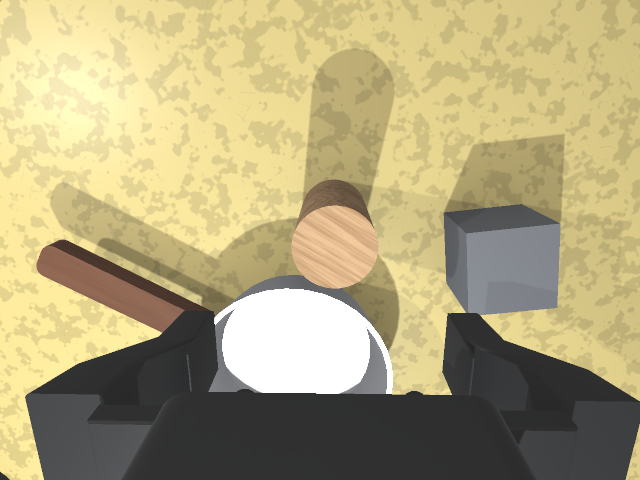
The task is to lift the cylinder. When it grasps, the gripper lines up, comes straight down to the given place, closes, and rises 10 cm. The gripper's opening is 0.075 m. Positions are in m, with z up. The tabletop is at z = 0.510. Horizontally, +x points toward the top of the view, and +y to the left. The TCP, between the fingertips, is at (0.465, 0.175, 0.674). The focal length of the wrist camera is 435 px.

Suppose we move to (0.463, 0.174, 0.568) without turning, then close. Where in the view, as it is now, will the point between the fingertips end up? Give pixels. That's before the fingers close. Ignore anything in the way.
(332, 249)

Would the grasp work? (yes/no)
yes

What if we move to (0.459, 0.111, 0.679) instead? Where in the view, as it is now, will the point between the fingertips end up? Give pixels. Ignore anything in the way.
(530, 370)

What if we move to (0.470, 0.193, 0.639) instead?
(286, 285)
